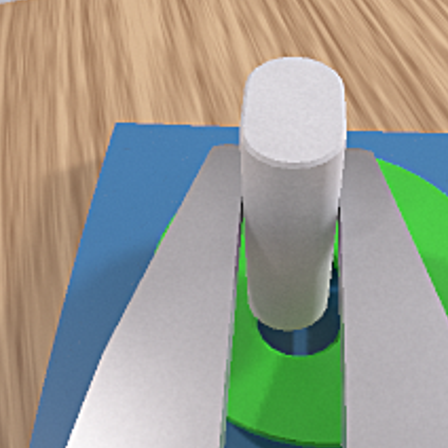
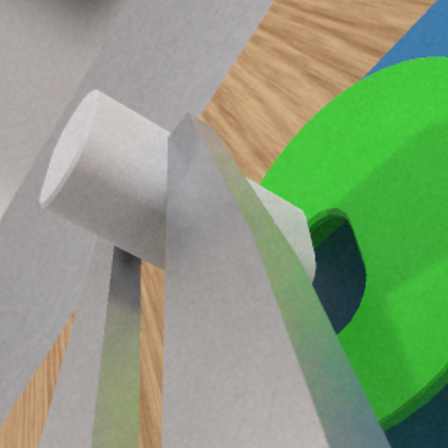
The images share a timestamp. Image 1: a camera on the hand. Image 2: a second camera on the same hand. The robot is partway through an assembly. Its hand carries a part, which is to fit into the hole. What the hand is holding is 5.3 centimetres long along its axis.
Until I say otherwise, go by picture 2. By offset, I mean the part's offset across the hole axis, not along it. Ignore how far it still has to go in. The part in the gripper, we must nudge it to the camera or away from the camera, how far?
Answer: To the camera, 2 mm.
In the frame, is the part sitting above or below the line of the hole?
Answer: Below
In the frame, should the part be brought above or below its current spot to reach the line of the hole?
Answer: Above
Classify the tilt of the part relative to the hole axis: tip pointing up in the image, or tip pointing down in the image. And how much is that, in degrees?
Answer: down, 1°
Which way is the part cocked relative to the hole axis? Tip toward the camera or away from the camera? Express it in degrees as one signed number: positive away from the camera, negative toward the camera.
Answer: -1
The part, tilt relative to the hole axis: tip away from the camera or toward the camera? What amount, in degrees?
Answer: toward, 1°
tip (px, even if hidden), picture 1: (288, 277)
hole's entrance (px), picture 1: (299, 296)
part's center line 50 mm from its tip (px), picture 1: (293, 118)
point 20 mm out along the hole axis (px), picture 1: (301, 249)
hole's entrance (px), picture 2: (320, 272)
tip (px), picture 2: (284, 263)
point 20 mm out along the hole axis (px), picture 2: (247, 233)
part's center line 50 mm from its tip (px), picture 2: (81, 152)
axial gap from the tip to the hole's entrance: 8 mm
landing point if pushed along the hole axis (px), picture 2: (311, 278)
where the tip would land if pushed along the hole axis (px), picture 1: (287, 294)
